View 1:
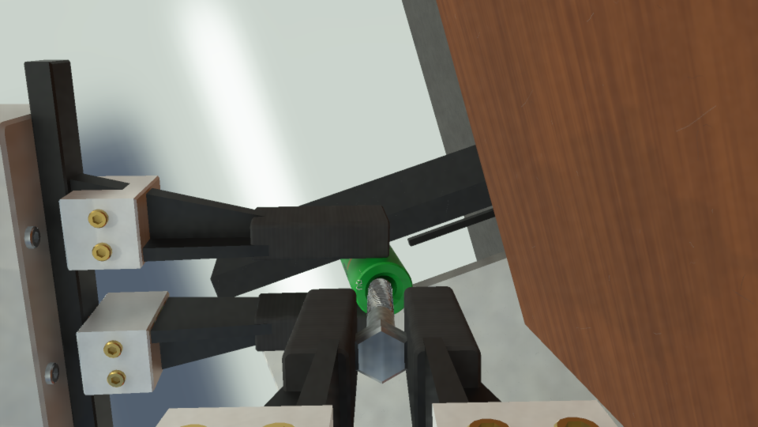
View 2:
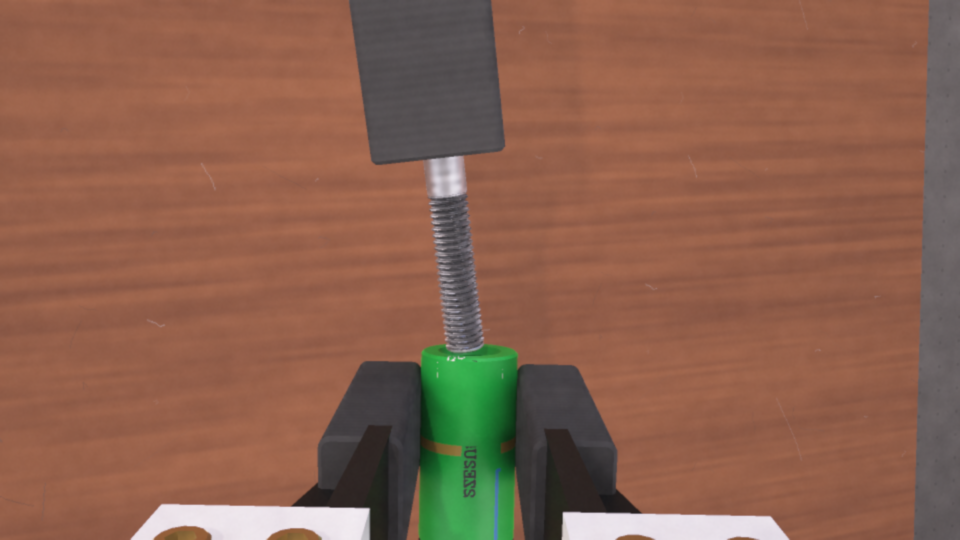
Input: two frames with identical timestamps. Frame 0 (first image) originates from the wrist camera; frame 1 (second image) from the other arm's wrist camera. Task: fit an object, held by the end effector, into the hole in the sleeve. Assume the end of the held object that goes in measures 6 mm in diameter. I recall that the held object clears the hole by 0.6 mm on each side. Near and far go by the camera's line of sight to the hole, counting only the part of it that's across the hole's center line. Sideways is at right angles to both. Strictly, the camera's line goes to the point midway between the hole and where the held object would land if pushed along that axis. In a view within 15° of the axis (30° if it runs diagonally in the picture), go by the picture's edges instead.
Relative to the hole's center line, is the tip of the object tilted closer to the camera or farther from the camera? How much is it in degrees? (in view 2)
11 degrees farther
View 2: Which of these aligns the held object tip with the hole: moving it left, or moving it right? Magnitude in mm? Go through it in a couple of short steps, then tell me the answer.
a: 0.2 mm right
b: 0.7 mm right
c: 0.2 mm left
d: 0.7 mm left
Tip at (465,346), hole at (469,350)
Gap along the axis ≈ 0.8 mm
Pushed straight in, it lands at (465,351)
Its miss has a component of 4.4 px left
Scale that way ≈ 6.52 px/mm
Offset = 4.4 / 6.52 = 0.7 mm
Answer: b
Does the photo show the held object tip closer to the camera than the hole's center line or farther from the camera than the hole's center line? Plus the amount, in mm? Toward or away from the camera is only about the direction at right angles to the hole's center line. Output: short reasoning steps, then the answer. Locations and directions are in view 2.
View 2: tip at (465,346), hole at (469,350)
View 1: tip at (380,289), hole at (384,290)
Let g be the gap along the axis, d the offset away from view 2's camera, and s the offset to the right in view 2
s ≈ -0.7 mm
In view 2 it looks 0.5 mm out along the axis: 0.99 g + 0.17 d = 0.5
In view 1 it looks -0.8 mm across the axis (right is positive): 0.9 d - 0.43 s = -0.8
Solving: g = 0.7 mm, d = -1.2 mm
Answer: 1.2 mm closer
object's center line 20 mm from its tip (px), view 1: (380,314)
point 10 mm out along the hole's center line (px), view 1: (392,307)
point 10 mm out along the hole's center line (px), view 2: (470,285)
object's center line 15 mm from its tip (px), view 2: (454,251)
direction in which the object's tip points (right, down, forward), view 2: [0.11, 0.96, 0.25]
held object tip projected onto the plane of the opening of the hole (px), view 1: (379,288)
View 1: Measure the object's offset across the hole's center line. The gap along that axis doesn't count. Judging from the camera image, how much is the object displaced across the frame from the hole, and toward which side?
0.8 mm toward the left
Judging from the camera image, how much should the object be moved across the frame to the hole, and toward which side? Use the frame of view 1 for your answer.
0.8 mm toward the right
